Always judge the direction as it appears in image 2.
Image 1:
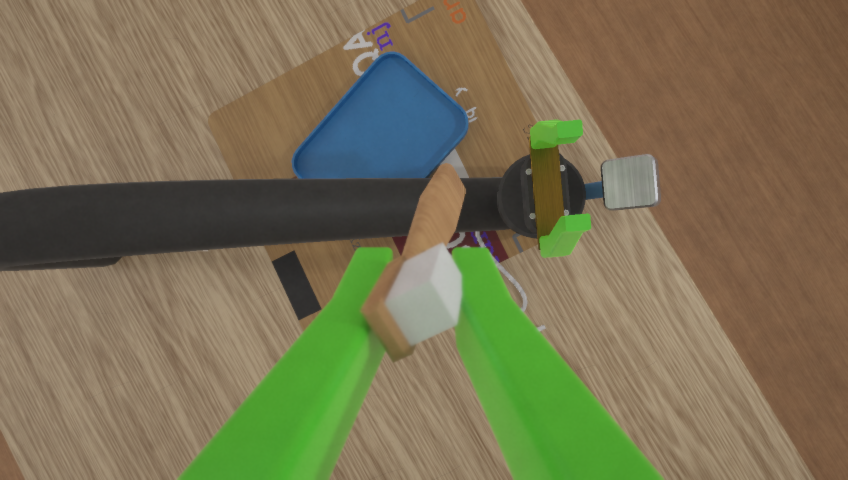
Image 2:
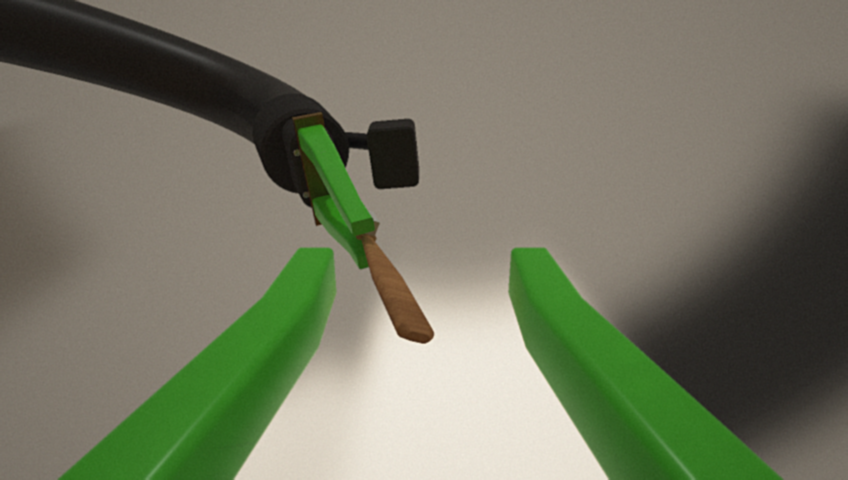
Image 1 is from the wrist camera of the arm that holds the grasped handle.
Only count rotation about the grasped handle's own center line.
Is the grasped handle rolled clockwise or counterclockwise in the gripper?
Clockwise
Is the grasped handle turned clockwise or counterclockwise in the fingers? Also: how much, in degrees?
Clockwise, 30.1°
